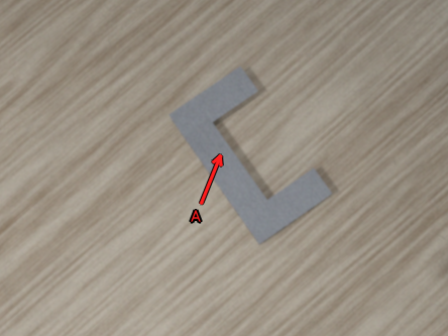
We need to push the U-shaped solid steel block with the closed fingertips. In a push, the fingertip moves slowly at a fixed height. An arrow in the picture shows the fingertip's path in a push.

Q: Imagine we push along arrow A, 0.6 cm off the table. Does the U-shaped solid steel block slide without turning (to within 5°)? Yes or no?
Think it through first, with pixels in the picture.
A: The push goes from [201, 203] to [220, 156].
In the picture, it goes mostly up.
The center of mass is at [241, 161].
The push's line passes left of the center of mass.
Pushing up, left of the center of mass, turns it clockwise.
Answer: No
